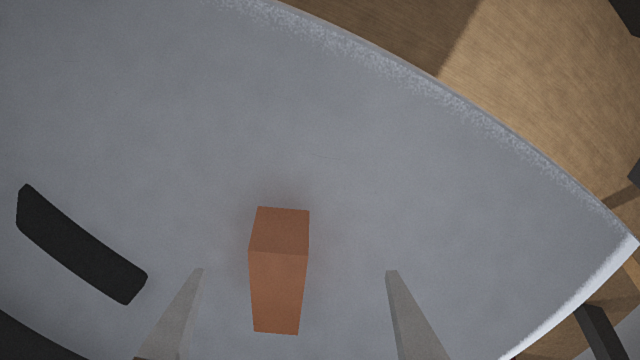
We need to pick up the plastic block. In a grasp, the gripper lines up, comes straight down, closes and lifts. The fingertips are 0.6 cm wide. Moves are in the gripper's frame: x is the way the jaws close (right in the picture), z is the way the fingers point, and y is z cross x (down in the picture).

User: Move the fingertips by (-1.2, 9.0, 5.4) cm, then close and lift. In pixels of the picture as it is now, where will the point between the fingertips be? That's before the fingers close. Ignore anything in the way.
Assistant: (287, 295)

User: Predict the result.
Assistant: It's held firmly, and lifts cleanly.

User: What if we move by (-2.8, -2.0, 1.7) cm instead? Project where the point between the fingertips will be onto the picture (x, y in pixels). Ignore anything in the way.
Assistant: (230, 213)

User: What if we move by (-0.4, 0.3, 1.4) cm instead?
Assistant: (286, 257)

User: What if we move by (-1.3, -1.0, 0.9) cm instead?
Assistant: (263, 245)

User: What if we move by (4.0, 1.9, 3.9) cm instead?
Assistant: (369, 243)
